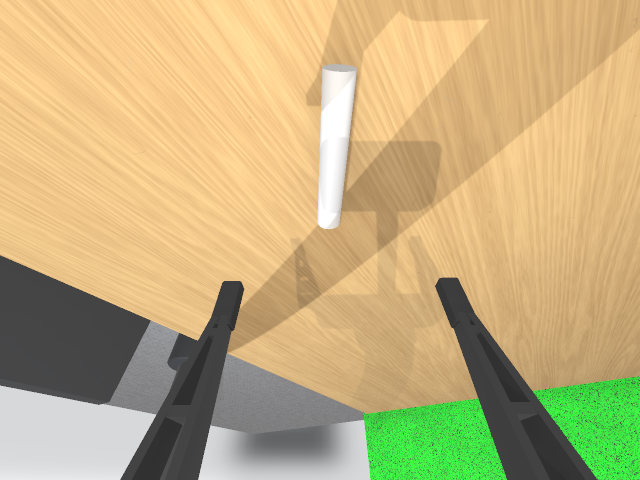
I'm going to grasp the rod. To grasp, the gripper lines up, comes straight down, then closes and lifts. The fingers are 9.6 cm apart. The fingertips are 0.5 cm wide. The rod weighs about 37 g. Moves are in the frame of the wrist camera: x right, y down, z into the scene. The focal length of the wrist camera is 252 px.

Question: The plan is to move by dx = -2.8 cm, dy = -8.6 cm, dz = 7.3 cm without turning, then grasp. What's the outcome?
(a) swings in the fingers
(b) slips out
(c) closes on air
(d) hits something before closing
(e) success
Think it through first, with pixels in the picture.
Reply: Open fingertips: (235, 159) and (357, 156)
Their height above the table: 0.4 cm
Way in: clear.
The fingers overlap it by 1.7 cm from their tips.
Width at the pads: 2.0 cm
Once gripped, the pads press on it head-on.
Weight: about 37 g
Center of mass: (332, 161), 0.1 cm horizontally from the middle of where it's gripped
The pads can hold that.
Answer: e
